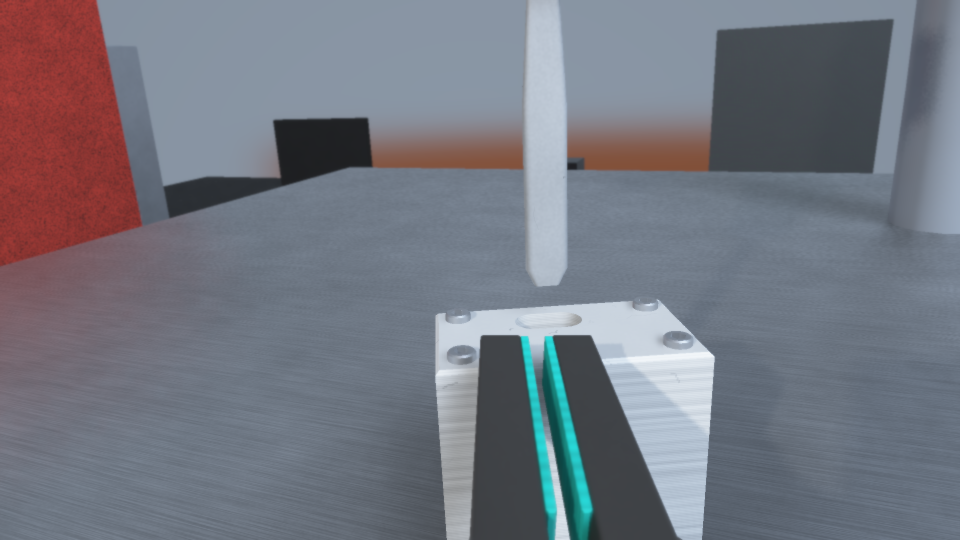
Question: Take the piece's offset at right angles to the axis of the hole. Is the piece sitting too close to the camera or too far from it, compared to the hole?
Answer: Too far
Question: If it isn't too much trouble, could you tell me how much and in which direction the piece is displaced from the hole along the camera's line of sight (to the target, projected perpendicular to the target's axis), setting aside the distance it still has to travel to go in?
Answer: 2 mm away from the camera
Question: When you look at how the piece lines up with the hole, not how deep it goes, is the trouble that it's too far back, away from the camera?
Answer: Yes
